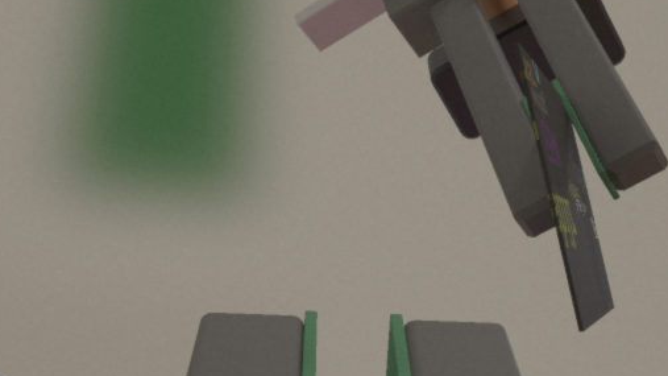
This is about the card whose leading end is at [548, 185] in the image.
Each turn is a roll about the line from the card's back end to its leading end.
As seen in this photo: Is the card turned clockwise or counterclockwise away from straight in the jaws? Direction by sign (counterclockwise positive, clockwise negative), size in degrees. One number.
-15.4
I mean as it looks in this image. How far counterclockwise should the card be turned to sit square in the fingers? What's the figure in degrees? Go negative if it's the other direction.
+15.4
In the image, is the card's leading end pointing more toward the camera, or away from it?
Toward
